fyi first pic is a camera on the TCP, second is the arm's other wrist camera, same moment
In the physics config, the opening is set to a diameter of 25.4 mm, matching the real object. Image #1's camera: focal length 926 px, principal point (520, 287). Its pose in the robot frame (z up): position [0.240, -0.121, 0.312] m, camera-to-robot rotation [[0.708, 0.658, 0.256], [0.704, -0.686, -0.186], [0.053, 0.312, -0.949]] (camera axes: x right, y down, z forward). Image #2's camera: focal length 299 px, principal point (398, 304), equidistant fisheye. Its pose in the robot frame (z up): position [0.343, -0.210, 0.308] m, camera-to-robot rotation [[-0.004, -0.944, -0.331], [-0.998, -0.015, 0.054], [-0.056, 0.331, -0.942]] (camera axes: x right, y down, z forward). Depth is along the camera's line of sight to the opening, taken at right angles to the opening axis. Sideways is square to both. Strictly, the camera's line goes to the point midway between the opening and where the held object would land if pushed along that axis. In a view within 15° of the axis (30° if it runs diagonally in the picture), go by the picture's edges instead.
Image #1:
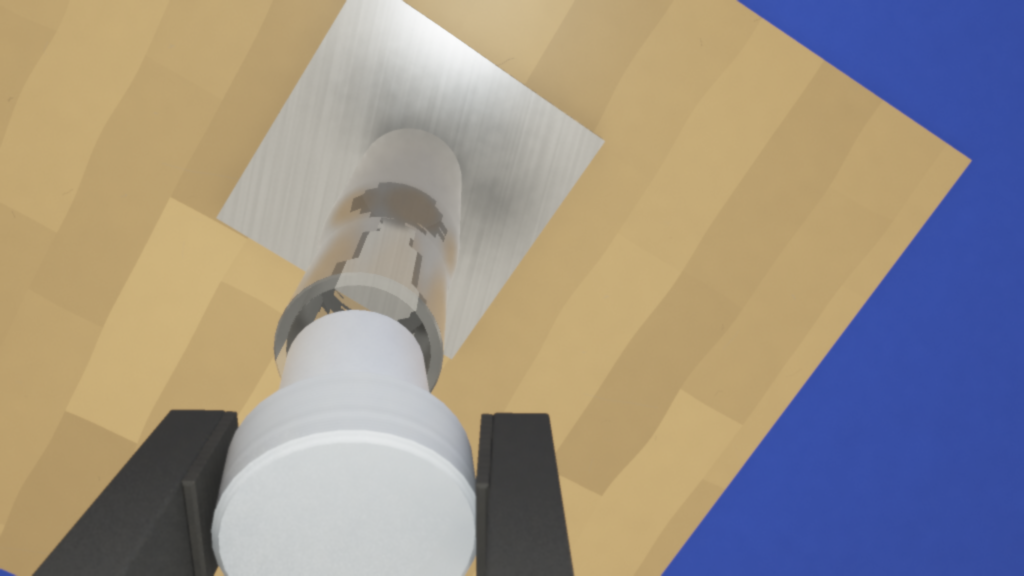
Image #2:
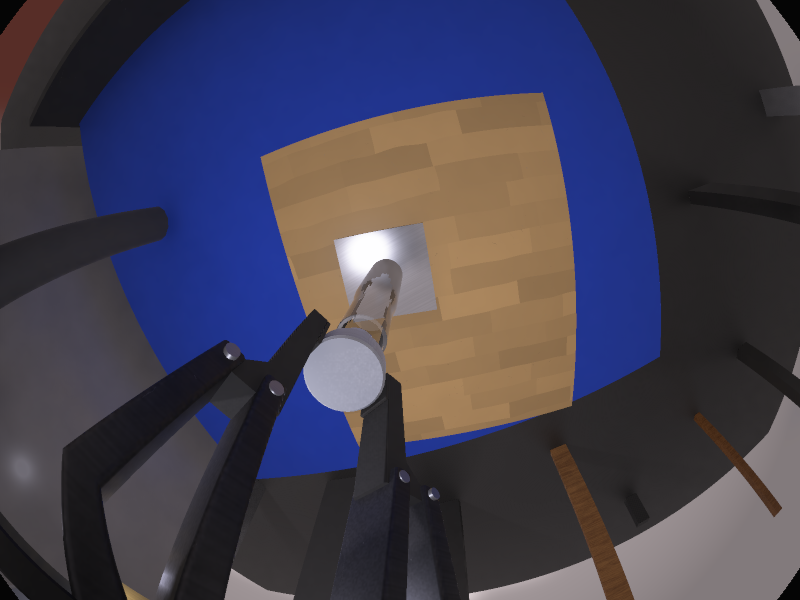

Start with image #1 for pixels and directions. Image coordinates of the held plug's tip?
(355, 369)
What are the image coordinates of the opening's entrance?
(358, 353)
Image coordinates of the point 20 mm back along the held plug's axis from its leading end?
(353, 444)
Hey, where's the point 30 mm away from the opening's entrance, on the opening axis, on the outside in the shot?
(335, 431)
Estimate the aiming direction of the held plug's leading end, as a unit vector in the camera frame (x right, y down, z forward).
[-0.13, -0.48, 0.87]
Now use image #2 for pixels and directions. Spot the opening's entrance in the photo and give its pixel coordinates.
(360, 339)
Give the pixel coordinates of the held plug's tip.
(354, 348)
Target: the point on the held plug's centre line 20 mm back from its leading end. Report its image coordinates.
(349, 360)
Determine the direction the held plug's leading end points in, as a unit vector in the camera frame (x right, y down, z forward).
[-0.02, -0.15, 0.99]
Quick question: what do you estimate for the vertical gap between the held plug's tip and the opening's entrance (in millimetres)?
10
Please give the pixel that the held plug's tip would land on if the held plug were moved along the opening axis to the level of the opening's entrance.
(358, 339)
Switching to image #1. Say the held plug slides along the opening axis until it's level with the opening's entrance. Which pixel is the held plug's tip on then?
(362, 346)
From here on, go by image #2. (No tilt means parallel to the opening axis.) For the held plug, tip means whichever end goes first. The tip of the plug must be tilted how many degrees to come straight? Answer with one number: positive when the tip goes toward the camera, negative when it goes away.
+12°
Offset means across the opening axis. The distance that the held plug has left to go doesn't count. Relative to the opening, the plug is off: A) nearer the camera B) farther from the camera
B
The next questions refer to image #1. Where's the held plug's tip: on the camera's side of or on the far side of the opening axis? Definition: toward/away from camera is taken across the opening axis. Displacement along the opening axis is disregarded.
camera's side
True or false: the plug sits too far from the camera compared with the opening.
False
